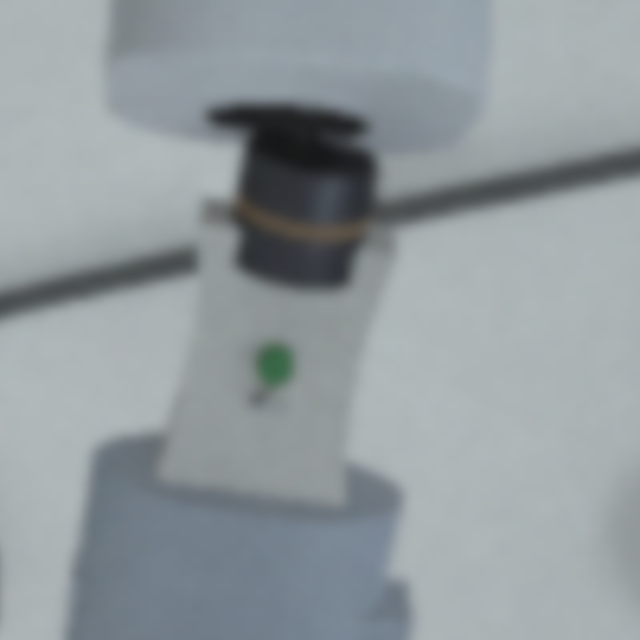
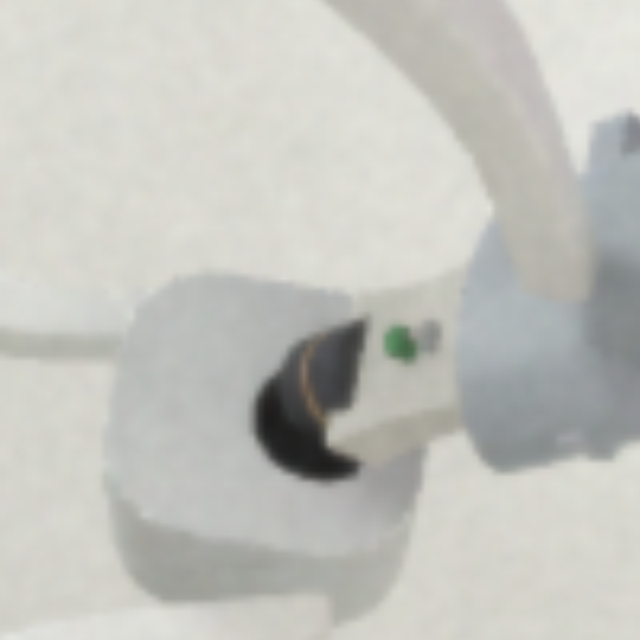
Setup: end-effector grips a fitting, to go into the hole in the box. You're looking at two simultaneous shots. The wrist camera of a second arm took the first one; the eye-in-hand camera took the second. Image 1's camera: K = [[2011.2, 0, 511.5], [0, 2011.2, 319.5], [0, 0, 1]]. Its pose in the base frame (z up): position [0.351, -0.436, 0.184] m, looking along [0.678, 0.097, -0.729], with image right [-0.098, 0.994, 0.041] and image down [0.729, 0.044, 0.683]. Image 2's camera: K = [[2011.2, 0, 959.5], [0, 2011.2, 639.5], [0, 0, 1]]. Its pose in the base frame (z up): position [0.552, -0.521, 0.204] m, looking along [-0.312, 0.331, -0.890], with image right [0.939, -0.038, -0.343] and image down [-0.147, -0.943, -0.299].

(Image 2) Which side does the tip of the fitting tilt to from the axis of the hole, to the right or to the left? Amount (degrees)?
left, 32°
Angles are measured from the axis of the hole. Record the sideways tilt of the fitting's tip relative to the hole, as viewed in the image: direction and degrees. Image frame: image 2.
Left, 32°
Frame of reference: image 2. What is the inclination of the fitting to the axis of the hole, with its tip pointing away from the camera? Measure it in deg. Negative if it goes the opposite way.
7
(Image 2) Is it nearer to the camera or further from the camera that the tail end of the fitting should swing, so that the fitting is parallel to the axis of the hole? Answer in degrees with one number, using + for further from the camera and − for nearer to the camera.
7
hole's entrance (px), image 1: (287, 122)
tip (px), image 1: (313, 150)
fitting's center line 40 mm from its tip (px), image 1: (225, 606)
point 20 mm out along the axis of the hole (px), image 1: (270, 392)
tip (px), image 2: (326, 391)
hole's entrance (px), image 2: (322, 420)
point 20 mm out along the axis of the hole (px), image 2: (333, 322)
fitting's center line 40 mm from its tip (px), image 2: (620, 301)
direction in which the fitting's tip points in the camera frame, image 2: [-0.78, 0.10, 0.62]
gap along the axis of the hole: 2 mm
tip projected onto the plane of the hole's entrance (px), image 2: (325, 400)
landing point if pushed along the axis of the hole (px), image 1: (315, 125)
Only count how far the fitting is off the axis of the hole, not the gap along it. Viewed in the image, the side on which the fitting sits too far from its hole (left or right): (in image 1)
Right
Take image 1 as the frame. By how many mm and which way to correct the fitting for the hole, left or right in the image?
2 mm left
